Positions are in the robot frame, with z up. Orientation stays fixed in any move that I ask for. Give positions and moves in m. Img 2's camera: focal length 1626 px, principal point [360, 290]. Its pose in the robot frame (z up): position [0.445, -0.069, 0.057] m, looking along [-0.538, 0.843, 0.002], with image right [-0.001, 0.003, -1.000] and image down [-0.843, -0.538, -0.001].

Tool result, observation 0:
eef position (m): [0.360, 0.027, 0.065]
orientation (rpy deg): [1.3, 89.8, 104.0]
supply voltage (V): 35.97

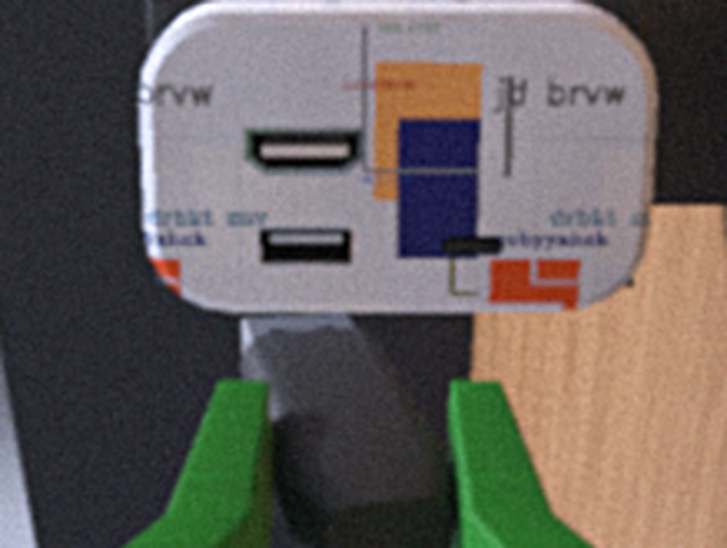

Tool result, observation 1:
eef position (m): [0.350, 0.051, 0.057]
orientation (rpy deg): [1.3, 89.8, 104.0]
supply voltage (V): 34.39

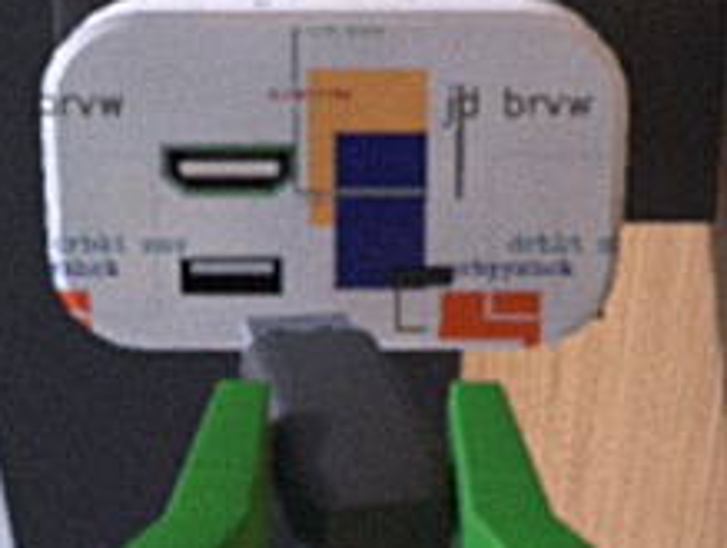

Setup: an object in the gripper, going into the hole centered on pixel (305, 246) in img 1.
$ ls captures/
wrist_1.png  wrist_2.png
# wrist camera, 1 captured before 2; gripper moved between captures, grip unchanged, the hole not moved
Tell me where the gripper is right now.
[0.350, 0.051, 0.057]
